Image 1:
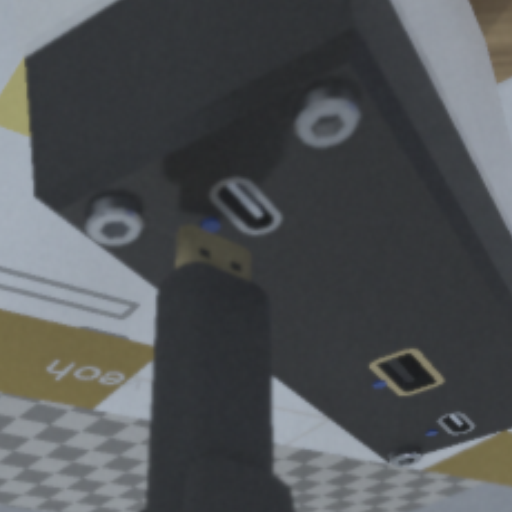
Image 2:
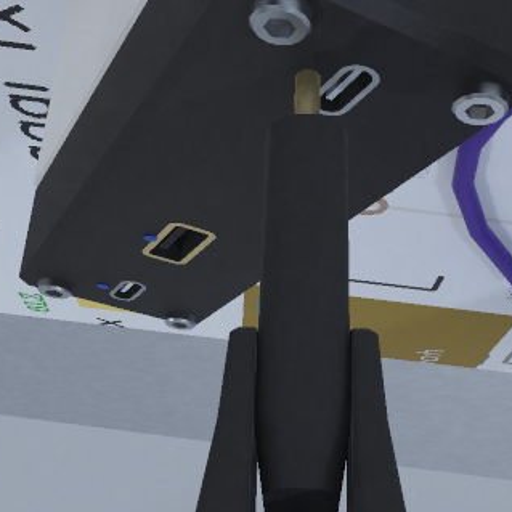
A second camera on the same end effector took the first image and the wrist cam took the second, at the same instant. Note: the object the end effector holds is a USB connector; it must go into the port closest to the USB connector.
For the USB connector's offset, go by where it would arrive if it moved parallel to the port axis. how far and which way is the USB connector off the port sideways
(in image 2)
4 mm left

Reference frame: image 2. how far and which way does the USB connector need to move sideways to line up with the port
4 mm right

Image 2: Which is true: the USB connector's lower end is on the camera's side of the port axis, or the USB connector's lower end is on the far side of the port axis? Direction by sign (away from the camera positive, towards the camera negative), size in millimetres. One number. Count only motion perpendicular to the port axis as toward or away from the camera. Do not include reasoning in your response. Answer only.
-2

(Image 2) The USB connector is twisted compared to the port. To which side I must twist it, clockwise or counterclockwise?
Clockwise

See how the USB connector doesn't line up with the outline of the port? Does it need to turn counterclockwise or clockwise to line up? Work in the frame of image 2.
clockwise

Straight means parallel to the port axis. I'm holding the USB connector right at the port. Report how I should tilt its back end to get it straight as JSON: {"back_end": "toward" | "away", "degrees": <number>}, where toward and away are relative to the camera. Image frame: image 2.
{"back_end": "away", "degrees": 12}

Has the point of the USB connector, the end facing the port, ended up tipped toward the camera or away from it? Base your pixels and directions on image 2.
Away from it

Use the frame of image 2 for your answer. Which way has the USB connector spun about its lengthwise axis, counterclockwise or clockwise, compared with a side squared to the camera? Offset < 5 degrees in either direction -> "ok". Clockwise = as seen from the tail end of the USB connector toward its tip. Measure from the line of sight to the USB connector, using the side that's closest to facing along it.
ok

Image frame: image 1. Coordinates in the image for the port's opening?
[246, 207]

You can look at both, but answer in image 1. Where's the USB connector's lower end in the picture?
[214, 242]

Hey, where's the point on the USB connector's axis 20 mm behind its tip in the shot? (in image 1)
[211, 404]

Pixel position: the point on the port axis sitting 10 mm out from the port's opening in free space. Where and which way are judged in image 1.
[259, 293]

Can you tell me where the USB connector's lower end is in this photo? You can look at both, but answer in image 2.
[307, 97]

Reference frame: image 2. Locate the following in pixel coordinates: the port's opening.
[343, 91]

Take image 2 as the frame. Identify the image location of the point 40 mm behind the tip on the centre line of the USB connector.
[301, 458]

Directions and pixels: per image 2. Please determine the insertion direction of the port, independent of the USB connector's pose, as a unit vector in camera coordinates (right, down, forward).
[0.10, -0.95, 0.28]

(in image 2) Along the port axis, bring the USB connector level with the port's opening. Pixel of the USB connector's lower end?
[309, 77]

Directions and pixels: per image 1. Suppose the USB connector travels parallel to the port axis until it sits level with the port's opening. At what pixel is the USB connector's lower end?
[211, 222]

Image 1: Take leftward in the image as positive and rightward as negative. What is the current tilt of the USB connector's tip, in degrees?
-6°
